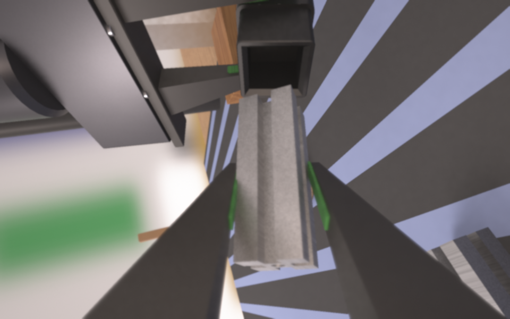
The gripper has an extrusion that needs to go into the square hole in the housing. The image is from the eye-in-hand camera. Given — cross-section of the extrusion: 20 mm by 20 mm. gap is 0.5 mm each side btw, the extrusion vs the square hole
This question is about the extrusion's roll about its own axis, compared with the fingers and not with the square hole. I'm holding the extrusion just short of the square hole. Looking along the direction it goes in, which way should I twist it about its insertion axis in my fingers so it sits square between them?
Clockwise
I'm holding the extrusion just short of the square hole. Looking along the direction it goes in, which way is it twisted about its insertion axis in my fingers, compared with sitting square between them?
Counterclockwise
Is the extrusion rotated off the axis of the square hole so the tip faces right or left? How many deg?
1.2° left
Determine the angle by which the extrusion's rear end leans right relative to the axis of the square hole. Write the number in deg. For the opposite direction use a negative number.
1.2
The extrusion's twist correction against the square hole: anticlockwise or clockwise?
The twist correction is clockwise.
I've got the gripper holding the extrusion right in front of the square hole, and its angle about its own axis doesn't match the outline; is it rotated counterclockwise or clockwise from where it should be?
It's rotated 20.9° counterclockwise from where it should be.
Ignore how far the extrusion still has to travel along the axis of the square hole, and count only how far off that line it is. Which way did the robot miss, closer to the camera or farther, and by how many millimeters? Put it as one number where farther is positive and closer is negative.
+6.2 mm
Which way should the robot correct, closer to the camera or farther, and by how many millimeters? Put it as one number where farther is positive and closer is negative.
-6.2 mm
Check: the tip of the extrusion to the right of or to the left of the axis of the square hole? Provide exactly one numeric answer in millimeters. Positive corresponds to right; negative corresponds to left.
-0.6
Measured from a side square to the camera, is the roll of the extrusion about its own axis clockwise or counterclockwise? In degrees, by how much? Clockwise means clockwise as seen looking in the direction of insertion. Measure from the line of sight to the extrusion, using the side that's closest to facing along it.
18.0° counterclockwise
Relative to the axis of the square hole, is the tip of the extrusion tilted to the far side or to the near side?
near side
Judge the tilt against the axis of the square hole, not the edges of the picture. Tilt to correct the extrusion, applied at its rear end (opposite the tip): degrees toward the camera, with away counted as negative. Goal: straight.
4.5°
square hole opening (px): [274, 72]
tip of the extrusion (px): [273, 108]
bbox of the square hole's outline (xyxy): [246, 50, 304, 92]
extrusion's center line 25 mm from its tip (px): [274, 165]
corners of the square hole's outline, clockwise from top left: [246, 50], [304, 50], [298, 92], [249, 92]
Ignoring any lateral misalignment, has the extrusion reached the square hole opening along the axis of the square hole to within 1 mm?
no
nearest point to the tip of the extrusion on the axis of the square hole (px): [274, 96]
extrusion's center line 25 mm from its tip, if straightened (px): [273, 162]
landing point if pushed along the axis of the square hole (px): [272, 84]
